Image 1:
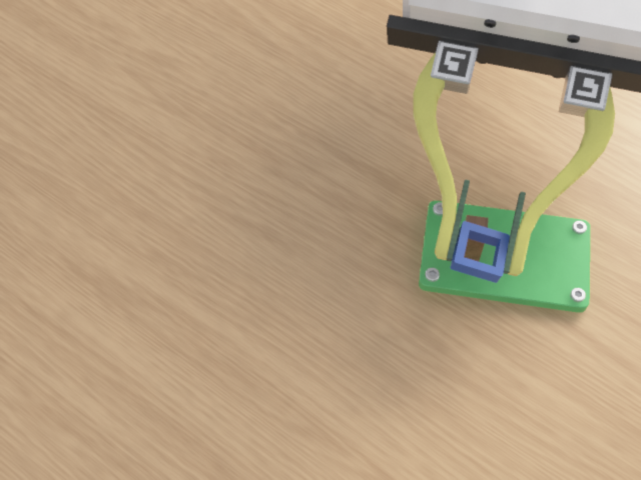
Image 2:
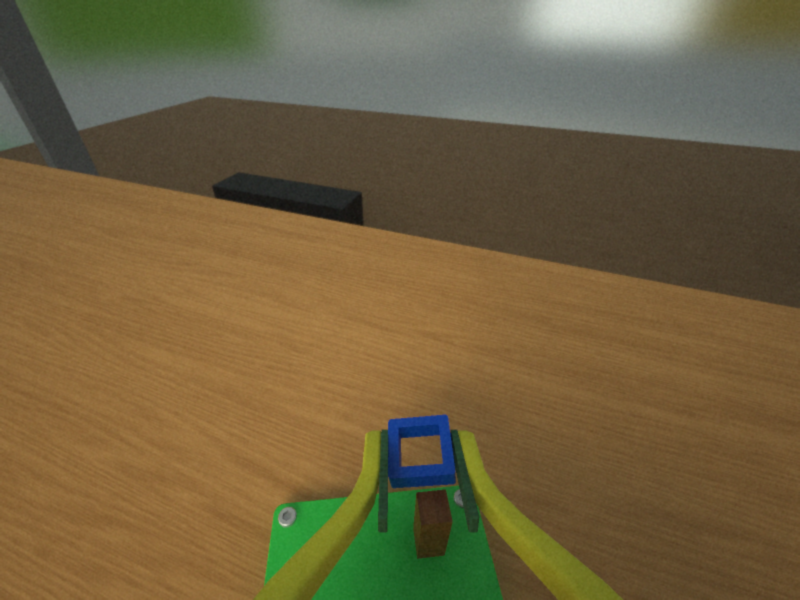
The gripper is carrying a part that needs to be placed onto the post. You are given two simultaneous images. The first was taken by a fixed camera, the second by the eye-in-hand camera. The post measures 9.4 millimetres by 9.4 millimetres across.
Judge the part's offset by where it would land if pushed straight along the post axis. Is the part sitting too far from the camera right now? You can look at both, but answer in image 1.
No
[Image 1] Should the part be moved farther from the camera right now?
Yes
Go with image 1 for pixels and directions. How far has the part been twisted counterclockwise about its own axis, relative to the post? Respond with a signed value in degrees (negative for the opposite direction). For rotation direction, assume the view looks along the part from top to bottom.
-5.7
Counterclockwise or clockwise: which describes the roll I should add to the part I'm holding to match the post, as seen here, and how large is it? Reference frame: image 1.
Counterclockwise, 5.7°.
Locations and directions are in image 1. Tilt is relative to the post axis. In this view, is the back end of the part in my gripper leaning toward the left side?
No
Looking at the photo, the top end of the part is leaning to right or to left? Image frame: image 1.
right
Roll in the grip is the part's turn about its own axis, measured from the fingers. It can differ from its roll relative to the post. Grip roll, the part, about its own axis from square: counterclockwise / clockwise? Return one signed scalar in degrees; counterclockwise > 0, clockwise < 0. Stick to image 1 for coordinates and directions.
0.1
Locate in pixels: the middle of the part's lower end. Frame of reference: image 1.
[477, 255]
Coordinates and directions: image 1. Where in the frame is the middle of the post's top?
[476, 225]
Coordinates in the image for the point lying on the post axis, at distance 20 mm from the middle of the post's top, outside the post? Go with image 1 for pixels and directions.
[483, 200]
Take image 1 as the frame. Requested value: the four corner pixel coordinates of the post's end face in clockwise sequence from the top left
[466, 214], [488, 217], [486, 236], [464, 233]
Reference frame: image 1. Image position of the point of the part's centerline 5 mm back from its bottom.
[481, 250]
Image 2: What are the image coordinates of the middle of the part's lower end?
[421, 455]
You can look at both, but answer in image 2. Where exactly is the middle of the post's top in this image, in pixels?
[434, 506]
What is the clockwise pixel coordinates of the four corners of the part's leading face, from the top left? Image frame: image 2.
[391, 430], [448, 425], [456, 484], [391, 489]
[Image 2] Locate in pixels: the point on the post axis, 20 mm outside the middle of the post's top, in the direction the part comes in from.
[439, 473]
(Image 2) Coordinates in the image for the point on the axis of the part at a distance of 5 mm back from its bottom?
[420, 447]
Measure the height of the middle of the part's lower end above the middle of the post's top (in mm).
1.7 mm
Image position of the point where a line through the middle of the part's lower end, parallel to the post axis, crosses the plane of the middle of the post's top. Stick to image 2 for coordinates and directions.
[421, 458]
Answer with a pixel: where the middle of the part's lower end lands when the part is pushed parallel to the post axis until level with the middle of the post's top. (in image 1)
[477, 257]
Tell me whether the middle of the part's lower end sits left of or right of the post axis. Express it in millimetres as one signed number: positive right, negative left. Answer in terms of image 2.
-5.8
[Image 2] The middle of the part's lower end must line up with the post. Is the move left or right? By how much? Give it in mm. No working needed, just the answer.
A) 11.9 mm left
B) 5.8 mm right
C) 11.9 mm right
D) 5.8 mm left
B
